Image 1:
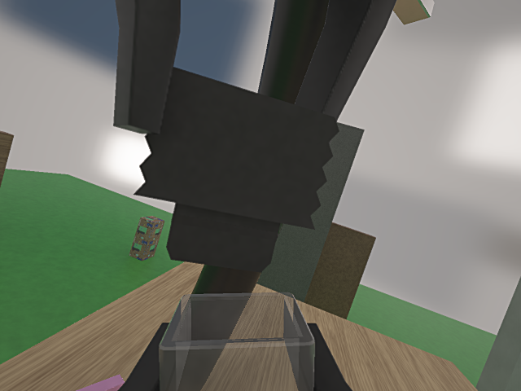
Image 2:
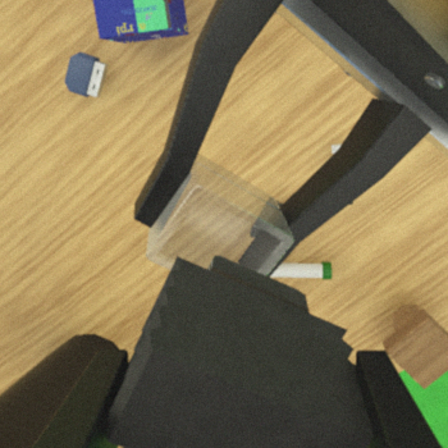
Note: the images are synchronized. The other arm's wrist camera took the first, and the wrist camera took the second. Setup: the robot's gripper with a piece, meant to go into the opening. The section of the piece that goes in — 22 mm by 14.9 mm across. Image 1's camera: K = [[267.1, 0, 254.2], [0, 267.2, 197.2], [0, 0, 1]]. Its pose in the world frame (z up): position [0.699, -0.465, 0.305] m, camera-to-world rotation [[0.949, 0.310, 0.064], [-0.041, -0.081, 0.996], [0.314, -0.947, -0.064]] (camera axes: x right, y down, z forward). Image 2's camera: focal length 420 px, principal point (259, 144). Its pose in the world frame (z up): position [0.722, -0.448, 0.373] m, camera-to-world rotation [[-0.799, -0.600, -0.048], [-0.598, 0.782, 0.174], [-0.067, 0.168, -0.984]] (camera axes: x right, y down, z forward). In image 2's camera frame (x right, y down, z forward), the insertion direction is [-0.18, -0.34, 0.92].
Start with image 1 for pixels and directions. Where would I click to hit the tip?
(215, 256)
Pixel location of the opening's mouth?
(238, 314)
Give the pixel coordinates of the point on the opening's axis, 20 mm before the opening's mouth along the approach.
(238, 230)
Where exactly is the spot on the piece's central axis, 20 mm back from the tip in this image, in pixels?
(233, 172)
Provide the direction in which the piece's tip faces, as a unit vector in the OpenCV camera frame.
[-0.22, 0.97, 0.07]
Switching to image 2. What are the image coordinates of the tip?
(246, 295)
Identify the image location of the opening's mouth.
(222, 248)
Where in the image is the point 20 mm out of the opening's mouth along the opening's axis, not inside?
(231, 303)
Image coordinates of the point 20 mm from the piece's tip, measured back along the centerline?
(243, 359)
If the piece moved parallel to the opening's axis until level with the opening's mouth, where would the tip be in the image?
(237, 259)
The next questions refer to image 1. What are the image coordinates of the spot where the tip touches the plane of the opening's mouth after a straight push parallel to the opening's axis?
(215, 313)
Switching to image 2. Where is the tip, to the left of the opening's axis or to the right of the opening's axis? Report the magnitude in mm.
Right, 3.3 mm
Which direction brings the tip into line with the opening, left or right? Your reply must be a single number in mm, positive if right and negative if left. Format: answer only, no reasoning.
-3.3
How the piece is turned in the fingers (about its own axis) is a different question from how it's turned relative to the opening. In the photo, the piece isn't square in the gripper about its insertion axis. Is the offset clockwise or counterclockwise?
Clockwise
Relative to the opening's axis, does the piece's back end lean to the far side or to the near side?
Near side
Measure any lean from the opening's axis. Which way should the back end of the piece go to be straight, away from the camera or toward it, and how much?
Away from the camera, 9 degrees.
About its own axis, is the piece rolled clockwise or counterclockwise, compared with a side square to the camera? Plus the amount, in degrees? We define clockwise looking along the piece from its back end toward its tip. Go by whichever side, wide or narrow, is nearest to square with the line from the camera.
Clockwise, 23°
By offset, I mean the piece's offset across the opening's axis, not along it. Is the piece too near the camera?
No
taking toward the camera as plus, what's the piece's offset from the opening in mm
-4.3 mm
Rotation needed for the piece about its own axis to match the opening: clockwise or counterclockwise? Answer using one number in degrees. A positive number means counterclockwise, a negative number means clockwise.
-9
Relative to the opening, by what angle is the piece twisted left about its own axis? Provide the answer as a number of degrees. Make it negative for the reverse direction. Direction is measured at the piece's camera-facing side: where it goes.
9
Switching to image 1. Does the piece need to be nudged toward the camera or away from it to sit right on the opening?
Toward it
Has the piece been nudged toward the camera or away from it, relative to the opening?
Away from it
